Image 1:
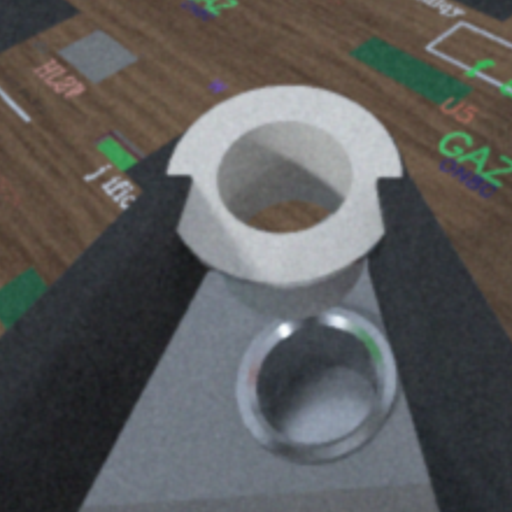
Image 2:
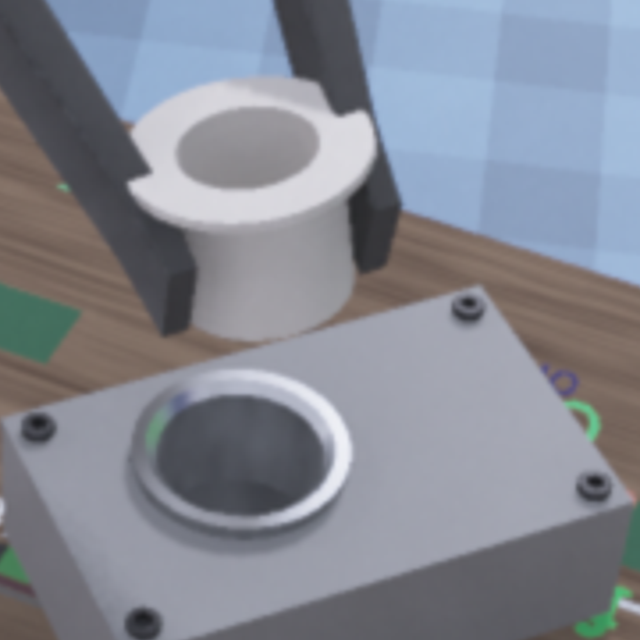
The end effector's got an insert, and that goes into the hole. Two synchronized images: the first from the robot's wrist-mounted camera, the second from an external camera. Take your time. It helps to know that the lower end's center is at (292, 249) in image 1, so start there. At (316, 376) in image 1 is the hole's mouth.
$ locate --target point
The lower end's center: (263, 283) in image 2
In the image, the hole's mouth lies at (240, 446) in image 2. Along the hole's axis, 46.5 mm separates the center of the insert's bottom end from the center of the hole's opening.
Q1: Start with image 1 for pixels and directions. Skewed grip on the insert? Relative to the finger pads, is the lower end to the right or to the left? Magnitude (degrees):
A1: 0.0 degrees
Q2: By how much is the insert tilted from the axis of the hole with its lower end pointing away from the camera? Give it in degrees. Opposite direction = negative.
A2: 9.3
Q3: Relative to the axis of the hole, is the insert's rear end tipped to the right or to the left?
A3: right
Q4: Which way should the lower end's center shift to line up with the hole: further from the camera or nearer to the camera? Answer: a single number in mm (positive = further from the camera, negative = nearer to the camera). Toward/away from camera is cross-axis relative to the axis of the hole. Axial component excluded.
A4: -5.6
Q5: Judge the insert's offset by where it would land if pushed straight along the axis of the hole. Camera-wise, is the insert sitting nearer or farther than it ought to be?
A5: farther
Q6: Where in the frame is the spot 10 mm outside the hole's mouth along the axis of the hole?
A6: (311, 357)
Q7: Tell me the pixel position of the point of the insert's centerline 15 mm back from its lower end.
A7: (289, 213)
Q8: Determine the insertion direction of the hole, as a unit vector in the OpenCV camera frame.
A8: [0.08, 0.72, 0.69]
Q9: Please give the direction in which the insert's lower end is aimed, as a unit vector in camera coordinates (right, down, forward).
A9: [-0.02, 0.61, 0.79]
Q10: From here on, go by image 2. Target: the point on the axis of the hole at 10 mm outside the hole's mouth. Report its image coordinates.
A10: (243, 408)
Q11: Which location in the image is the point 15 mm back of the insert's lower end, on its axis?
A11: (255, 213)
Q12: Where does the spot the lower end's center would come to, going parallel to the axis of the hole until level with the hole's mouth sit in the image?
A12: (251, 468)
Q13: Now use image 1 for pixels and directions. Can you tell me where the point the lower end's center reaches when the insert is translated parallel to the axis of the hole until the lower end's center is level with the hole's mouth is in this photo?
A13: (317, 355)
